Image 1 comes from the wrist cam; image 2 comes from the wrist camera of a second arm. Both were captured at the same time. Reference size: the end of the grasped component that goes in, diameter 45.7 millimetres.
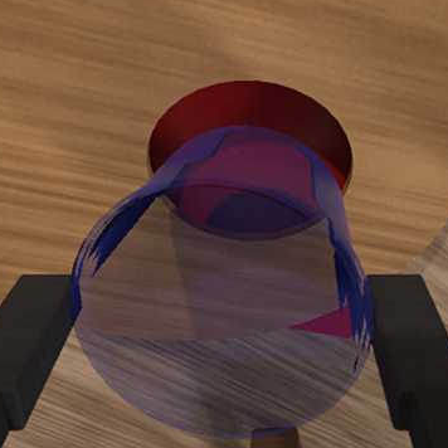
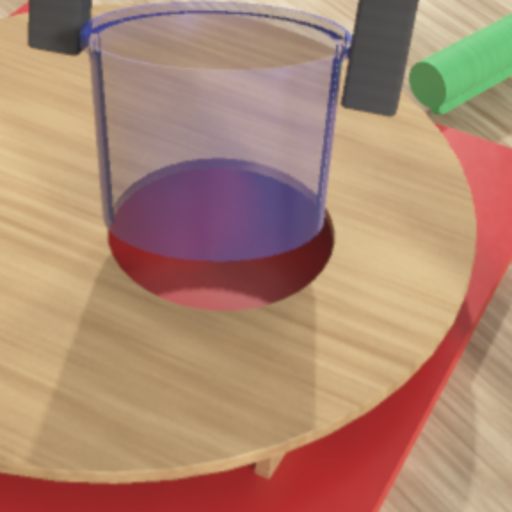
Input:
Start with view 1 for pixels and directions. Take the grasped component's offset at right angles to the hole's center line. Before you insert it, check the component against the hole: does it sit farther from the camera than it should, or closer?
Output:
Farther
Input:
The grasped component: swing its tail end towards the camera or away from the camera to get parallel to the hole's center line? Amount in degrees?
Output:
Away, 17°
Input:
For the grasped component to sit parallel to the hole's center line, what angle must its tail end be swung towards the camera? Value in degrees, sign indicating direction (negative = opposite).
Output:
-17
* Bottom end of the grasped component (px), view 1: [246, 218]
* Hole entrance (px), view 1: [249, 169]
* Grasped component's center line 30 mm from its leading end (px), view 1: [225, 293]
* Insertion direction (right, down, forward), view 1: [0.02, -0.60, 0.80]
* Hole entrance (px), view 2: [221, 229]
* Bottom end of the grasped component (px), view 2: [213, 213]
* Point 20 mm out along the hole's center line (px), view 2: [224, 155]
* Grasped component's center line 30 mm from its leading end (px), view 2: [216, 71]
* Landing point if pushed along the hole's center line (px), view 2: [212, 249]
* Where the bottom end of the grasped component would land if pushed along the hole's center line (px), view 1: [248, 190]
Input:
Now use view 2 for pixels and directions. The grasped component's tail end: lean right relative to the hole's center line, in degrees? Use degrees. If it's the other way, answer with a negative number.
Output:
-1
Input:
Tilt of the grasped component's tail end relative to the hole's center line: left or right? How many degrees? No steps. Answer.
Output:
Left, 1°
